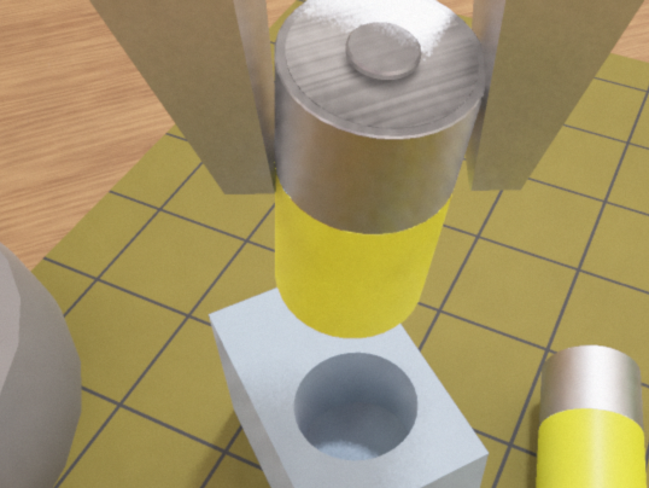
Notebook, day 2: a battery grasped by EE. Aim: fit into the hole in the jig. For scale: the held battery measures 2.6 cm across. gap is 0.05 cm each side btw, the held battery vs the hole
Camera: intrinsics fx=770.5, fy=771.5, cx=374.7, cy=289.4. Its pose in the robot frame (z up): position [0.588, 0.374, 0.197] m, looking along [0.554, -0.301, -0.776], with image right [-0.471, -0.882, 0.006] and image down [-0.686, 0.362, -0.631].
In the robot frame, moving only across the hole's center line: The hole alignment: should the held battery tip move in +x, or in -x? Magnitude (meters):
0.0010 m -x
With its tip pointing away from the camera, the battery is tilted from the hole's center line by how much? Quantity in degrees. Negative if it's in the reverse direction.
8
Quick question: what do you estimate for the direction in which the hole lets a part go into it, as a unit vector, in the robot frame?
[0.00, 0.00, -1.00]
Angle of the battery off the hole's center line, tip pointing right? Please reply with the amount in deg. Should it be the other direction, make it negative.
-6
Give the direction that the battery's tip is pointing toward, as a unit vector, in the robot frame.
[0.17, 0.02, -0.98]
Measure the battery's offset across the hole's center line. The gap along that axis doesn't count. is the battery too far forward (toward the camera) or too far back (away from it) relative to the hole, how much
too far back, 0.9 mm
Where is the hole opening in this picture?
(356, 403)
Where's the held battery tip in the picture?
(349, 274)
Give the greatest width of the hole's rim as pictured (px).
124
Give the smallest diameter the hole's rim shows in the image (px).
108
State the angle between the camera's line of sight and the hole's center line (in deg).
31
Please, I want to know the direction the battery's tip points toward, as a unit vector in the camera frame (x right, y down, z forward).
[-0.11, 0.51, 0.85]
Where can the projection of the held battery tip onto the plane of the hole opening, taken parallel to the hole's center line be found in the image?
(353, 400)
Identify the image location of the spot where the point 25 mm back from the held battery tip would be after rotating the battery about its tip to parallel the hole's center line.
(346, 166)
